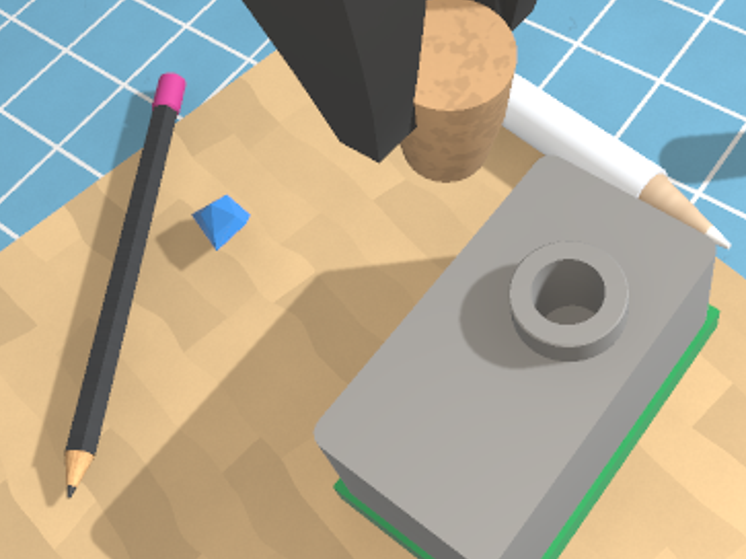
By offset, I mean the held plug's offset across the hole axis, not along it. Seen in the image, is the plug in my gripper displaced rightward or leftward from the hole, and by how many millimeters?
Leftward, 16.7 mm

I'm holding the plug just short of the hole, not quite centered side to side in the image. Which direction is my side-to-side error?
Leftward.

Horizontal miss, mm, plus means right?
-16.7 mm

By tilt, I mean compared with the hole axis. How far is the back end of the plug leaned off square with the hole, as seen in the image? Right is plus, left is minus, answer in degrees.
8°

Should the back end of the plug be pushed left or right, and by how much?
Left, 8°

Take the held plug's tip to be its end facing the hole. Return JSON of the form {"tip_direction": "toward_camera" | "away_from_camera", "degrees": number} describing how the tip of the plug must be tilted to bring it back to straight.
{"tip_direction": "toward_camera", "degrees": 7}

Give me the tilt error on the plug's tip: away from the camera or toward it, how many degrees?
Away from the camera, 7°

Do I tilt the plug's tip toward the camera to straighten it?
Yes.

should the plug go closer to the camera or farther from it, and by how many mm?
farther from the camera, 19.1 mm
